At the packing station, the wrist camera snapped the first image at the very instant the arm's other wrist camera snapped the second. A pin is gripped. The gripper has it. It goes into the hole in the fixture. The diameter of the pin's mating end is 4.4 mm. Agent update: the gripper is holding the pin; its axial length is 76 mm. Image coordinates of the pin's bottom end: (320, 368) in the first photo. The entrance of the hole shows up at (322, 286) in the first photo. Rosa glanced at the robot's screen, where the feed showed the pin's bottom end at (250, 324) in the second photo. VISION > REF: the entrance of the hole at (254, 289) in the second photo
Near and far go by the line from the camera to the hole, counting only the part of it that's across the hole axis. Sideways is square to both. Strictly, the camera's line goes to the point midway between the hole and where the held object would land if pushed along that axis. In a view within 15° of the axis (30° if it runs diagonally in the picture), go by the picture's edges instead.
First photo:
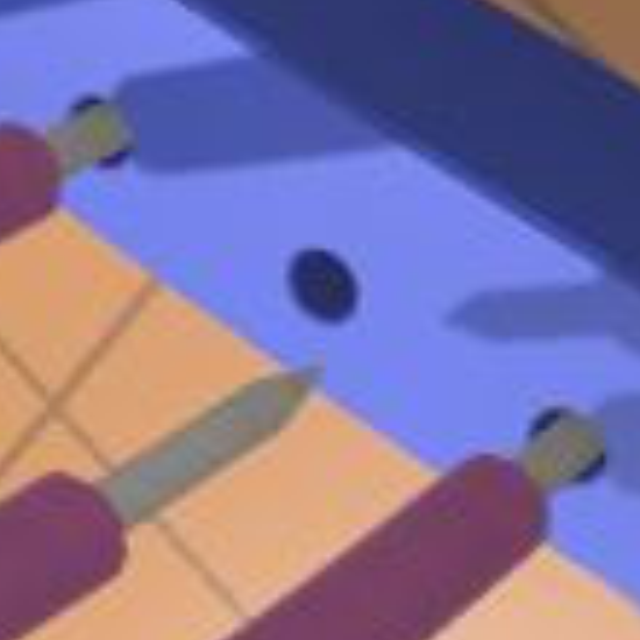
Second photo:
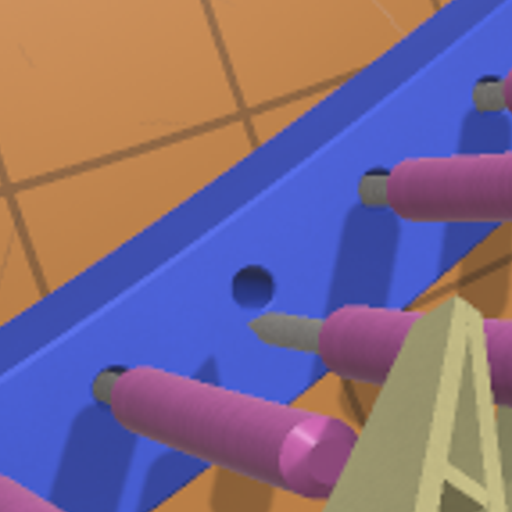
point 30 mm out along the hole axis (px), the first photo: (67, 446)
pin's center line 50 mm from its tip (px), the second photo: (461, 357)

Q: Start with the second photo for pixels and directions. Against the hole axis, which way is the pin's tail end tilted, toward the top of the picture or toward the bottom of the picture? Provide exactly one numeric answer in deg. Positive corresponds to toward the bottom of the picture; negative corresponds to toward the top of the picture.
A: 0
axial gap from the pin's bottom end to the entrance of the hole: 0.0087 m

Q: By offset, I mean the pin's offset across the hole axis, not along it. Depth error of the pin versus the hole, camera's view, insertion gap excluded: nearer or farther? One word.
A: nearer

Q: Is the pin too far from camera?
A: No
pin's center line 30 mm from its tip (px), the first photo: (50, 544)
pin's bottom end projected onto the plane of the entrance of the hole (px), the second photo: (222, 319)
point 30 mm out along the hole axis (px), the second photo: (363, 303)
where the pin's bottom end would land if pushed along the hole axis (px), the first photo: (387, 322)

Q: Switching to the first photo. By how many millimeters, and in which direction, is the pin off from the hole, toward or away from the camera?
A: 3.4 mm toward the camera

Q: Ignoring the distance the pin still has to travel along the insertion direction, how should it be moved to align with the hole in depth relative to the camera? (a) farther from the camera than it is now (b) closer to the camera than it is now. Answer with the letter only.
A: a
